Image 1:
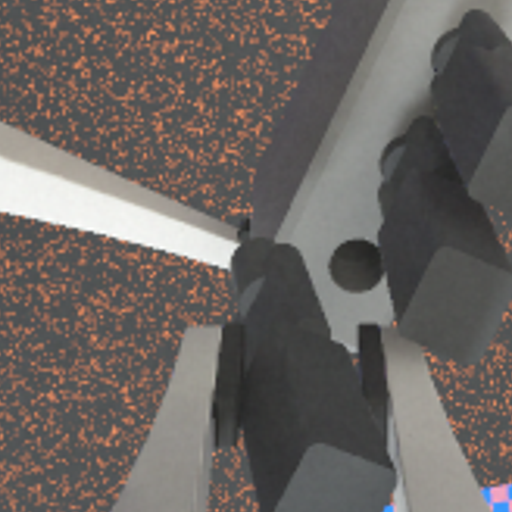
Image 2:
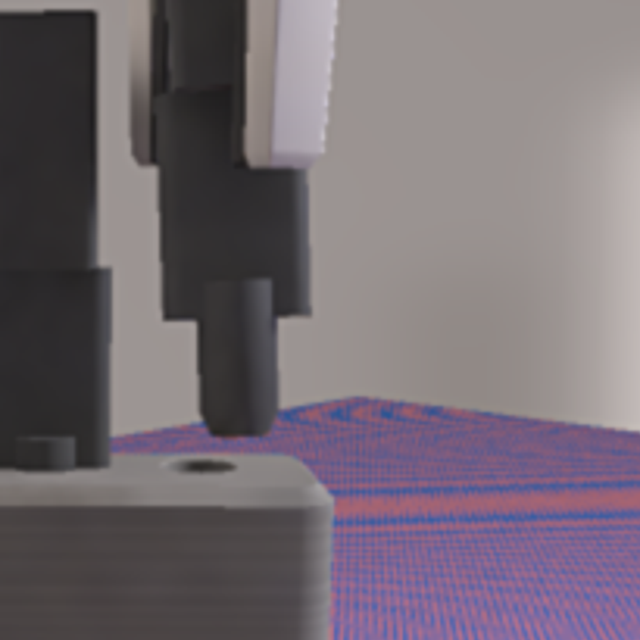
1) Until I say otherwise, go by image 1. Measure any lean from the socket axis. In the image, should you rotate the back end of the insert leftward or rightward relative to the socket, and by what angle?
Leftward, 7°
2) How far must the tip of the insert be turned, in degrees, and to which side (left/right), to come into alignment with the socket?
7 degrees, right
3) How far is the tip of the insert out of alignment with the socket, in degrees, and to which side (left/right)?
7 degrees, left
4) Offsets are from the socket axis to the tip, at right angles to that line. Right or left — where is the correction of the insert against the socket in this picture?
Right
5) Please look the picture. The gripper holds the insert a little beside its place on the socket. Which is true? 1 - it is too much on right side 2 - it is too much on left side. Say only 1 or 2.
2
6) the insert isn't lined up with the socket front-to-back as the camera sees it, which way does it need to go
back, away from the camera
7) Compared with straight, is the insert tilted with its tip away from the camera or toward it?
It's tilted with its tip toward the camera.
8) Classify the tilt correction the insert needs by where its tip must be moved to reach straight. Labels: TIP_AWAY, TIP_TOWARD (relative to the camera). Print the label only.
TIP_AWAY
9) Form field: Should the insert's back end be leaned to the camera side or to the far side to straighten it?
The back end should be leaned 2° to the camera side.
